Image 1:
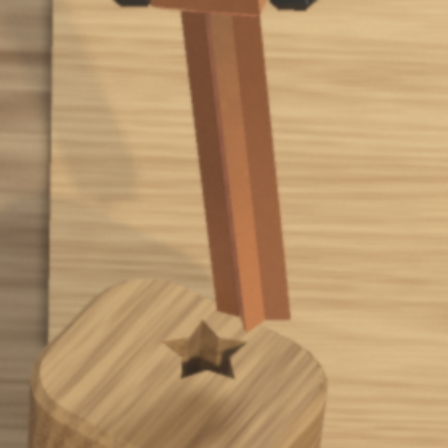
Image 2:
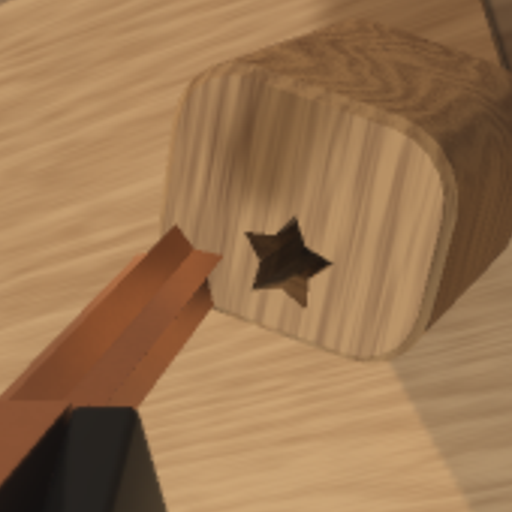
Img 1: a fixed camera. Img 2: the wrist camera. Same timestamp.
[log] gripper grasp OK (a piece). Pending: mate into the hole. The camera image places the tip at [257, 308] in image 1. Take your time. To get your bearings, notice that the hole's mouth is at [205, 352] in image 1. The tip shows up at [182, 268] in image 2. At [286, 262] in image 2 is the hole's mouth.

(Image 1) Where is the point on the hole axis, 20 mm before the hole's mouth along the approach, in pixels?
[215, 247]
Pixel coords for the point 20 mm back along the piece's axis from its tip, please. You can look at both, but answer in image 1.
[243, 189]
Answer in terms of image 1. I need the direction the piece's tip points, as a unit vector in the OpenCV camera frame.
[0.12, 0.84, 0.53]
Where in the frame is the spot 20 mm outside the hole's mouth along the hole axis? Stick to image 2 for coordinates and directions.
[215, 311]
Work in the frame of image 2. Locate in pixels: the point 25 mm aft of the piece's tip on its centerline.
[112, 350]
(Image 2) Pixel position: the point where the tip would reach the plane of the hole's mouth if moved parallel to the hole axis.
[231, 238]
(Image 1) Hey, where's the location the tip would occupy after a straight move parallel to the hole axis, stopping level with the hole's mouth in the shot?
[249, 377]
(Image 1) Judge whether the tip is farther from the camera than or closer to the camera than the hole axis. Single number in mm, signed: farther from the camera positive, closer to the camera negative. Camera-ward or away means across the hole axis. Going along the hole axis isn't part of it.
-3.9
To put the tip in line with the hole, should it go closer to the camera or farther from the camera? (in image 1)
farther
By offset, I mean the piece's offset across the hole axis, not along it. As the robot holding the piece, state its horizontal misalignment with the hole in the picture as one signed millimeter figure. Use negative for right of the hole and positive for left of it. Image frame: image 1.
-6.4 mm
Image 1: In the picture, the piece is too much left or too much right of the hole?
Too much right
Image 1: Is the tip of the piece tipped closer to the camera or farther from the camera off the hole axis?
closer
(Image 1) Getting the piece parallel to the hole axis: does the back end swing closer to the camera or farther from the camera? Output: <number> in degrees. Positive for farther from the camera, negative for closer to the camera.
-4.5
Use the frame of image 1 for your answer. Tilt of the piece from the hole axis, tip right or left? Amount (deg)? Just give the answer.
9.7 degrees right
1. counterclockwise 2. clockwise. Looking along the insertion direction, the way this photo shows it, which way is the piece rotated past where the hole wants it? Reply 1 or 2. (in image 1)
1
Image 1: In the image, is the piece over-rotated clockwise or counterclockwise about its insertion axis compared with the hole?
counterclockwise
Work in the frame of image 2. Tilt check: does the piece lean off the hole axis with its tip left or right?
left
